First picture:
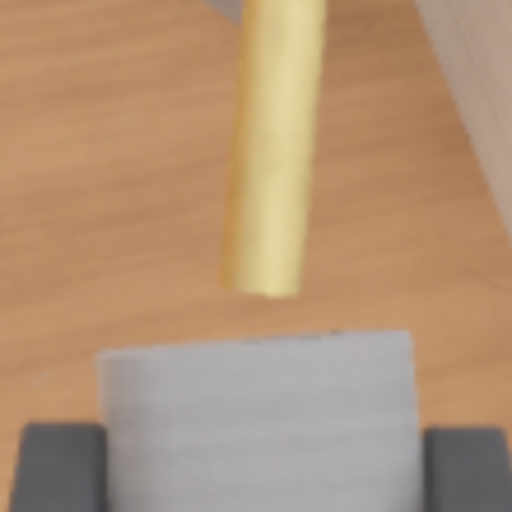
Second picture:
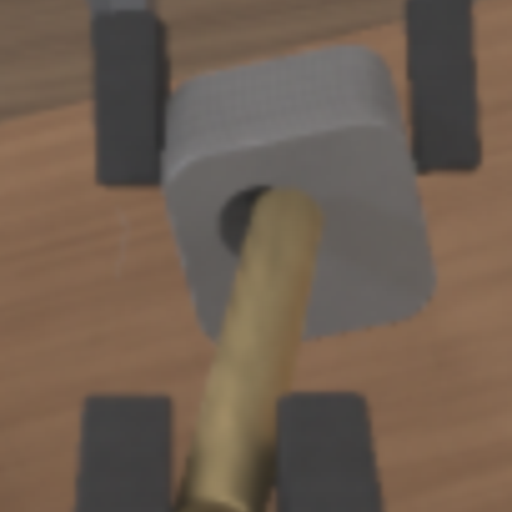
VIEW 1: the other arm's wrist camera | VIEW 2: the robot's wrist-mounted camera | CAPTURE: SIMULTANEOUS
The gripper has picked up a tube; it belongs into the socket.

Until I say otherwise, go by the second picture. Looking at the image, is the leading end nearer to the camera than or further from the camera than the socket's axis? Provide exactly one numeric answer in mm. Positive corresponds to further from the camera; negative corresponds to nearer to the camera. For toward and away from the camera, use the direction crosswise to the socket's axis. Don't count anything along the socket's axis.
-3.2

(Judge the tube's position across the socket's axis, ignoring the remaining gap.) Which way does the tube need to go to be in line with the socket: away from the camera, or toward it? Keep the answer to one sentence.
It needs to go away from the camera.

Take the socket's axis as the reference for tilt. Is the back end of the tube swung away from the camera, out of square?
No

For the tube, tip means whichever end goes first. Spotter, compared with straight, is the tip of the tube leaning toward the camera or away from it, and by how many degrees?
Away from the camera, 3°

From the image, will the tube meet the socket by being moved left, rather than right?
Yes

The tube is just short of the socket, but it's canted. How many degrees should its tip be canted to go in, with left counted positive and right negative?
+10°

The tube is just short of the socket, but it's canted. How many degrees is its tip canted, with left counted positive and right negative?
-10°
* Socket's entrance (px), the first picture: (292, 337)
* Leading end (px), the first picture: (259, 292)
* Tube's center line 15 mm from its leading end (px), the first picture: (273, 136)
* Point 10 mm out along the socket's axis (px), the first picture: (284, 235)
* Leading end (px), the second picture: (288, 218)
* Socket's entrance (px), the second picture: (262, 224)
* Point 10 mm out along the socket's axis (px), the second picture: (266, 271)
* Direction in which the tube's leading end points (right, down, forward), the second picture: [0.13, -0.39, 0.91]
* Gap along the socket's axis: 4.6 mm
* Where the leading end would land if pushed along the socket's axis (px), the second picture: (285, 198)
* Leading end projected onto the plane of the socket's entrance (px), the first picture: (263, 340)
